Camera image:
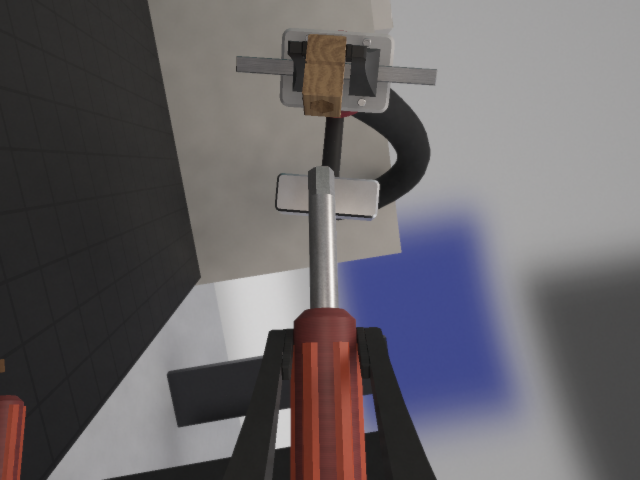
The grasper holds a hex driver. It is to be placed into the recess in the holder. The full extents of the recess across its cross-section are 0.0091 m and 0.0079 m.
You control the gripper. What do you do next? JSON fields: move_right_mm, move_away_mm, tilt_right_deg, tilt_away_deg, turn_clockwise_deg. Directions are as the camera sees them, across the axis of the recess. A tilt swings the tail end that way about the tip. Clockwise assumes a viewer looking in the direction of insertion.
{"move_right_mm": -1.7, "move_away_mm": -0.5, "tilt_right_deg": -6, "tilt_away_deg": 2, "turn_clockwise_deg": 23}
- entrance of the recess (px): [322, 106]
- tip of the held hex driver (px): [321, 170]
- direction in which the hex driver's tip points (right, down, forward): [-0.02, -0.96, 0.29]
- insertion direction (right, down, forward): [0.09, -0.96, 0.25]
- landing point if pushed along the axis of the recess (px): [326, 107]
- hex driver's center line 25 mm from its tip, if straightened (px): [314, 243]
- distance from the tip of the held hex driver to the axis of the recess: 2 mm
